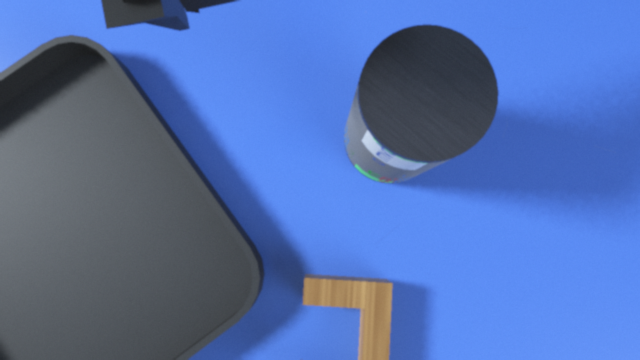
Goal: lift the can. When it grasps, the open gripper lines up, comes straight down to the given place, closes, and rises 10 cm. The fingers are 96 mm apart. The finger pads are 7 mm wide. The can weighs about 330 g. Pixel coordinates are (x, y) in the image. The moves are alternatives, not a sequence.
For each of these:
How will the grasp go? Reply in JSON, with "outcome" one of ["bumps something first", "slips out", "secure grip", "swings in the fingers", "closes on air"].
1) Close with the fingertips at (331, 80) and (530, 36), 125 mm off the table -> {"outcome": "closes on air"}
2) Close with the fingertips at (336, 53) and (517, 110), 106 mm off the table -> {"outcome": "secure grip"}
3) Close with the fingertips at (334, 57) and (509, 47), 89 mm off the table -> {"outcome": "slips out"}
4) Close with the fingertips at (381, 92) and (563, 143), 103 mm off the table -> {"outcome": "bumps something first"}
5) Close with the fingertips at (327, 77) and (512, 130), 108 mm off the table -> {"outcome": "secure grip"}
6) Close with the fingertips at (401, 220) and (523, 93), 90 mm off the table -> {"outcome": "slips out"}
